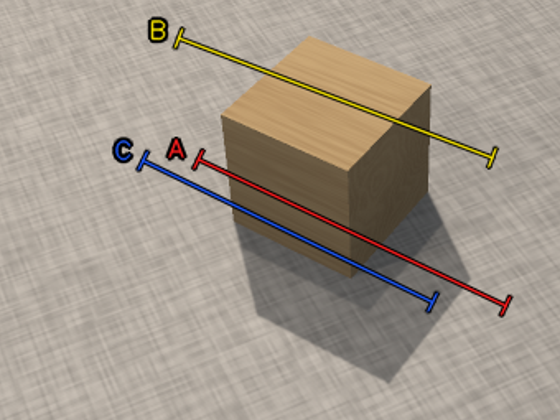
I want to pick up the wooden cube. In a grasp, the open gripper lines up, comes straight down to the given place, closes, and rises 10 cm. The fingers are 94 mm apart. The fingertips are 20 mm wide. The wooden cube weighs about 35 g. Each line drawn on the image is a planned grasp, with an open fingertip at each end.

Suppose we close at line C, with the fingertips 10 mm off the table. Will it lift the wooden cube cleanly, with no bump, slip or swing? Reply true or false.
true
